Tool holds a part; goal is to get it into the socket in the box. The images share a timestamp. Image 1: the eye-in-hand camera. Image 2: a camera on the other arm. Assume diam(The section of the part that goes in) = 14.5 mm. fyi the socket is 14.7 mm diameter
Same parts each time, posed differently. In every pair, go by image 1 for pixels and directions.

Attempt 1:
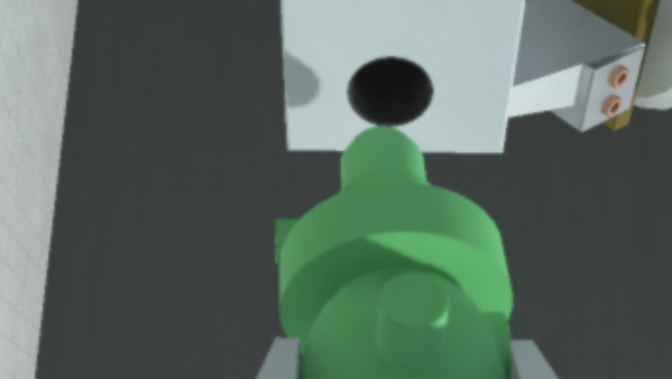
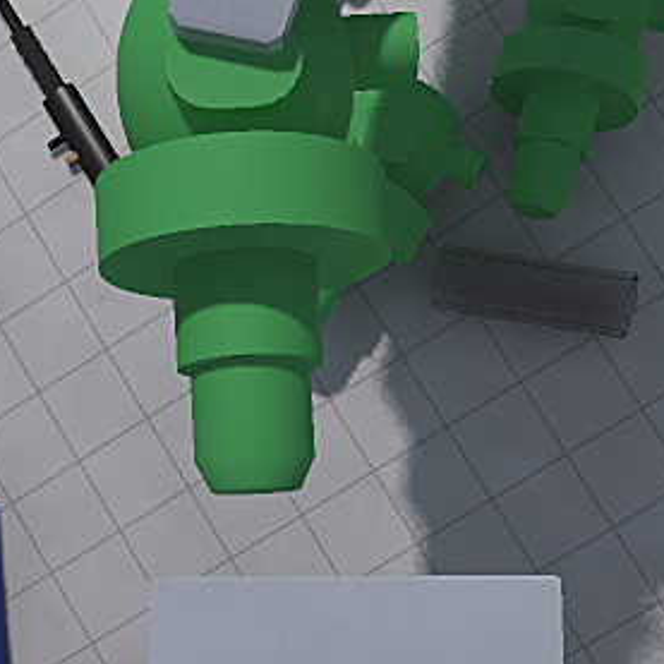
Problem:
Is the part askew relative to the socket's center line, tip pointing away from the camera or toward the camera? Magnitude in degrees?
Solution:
toward, 3°
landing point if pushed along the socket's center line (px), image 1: (379, 109)
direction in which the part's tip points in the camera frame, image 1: [-0.03, -0.71, 0.71]

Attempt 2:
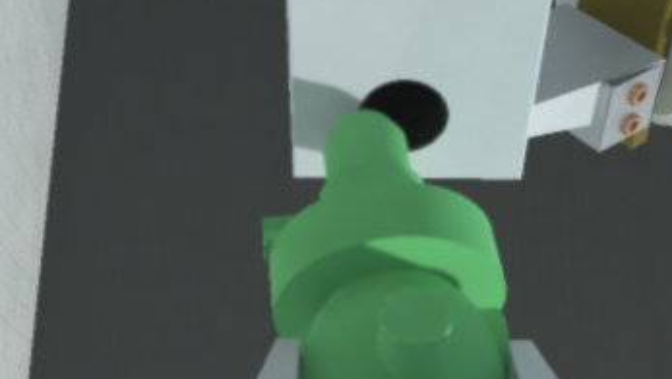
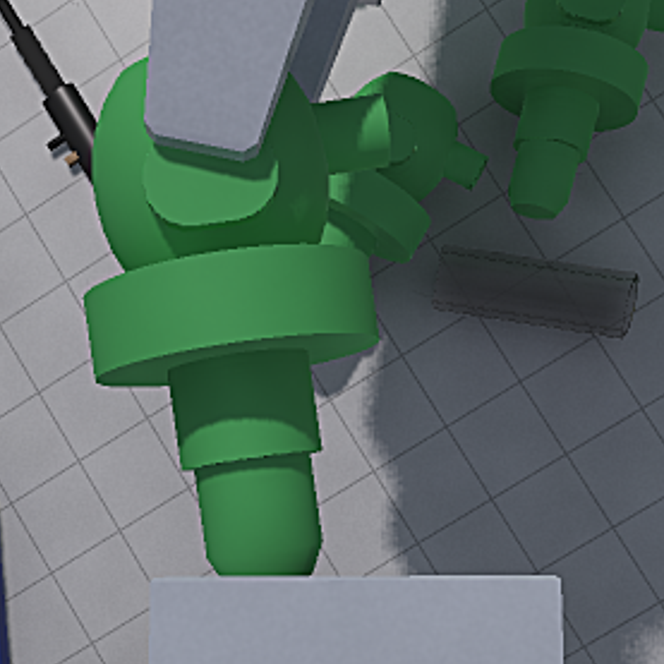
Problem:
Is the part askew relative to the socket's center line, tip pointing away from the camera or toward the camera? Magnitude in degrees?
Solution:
toward, 8°
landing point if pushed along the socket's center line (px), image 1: (361, 128)
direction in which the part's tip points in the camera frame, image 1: [-0.10, -0.77, 0.63]

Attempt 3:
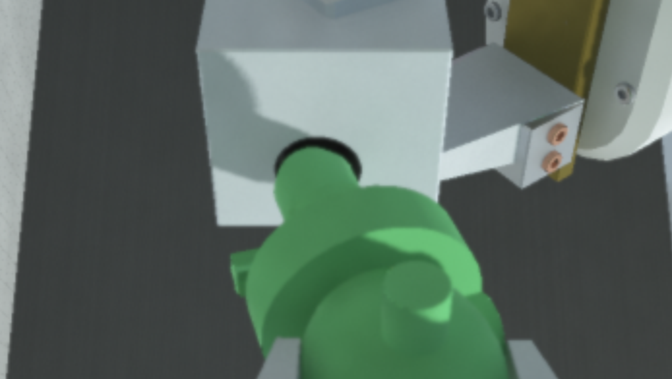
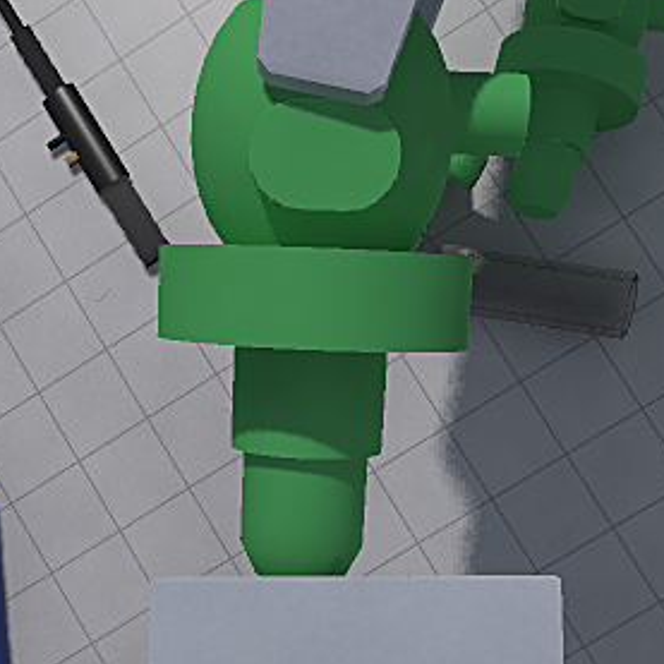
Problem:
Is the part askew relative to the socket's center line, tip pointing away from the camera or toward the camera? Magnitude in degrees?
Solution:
away, 4°
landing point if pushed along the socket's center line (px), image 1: (307, 165)
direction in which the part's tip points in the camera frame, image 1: [-0.30, -0.62, 0.73]
